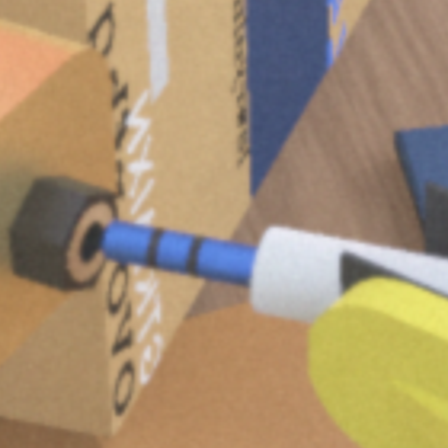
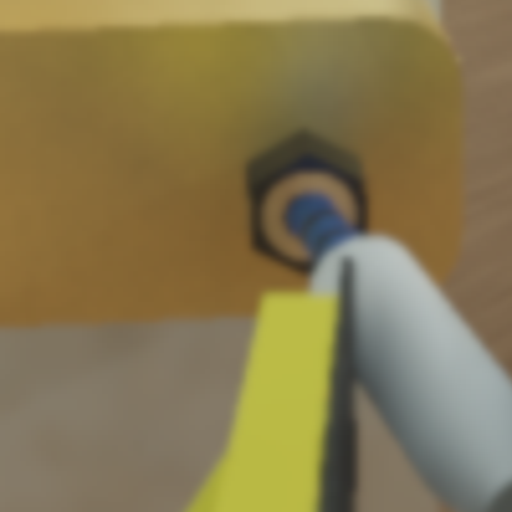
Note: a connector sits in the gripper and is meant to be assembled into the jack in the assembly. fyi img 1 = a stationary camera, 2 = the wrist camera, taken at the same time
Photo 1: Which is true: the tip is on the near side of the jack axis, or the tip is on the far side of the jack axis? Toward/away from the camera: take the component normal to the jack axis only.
Near side
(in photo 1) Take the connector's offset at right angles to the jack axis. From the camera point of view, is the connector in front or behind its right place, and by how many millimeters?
In front, 0.7 mm
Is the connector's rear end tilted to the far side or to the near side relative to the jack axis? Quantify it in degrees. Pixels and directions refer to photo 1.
8 deg to the far side
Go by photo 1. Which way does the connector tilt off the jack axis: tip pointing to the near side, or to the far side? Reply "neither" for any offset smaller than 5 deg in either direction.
Near side
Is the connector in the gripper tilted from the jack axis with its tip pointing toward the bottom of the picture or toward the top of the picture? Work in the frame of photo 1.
Down
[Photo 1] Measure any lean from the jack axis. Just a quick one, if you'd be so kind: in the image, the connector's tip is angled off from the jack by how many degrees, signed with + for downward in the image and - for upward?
+7°
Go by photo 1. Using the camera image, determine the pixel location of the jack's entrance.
(91, 242)
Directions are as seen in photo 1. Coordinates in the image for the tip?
(105, 238)
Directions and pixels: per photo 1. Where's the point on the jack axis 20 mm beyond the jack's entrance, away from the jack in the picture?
(301, 311)
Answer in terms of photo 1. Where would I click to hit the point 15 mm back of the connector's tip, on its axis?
(277, 271)
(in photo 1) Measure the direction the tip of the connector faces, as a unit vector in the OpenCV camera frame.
[-0.97, -0.18, 0.17]
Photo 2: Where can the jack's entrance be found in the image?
(309, 216)
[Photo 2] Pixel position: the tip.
(309, 212)
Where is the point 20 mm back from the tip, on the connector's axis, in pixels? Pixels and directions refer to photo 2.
(391, 326)
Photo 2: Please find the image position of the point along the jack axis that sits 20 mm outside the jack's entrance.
(333, 335)
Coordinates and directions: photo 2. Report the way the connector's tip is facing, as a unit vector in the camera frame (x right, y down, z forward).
[-0.31, -0.30, 0.90]
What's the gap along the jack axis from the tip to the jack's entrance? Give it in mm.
1.5 mm
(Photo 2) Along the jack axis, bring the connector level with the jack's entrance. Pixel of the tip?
(308, 204)
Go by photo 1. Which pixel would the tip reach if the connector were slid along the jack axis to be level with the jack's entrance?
(89, 233)
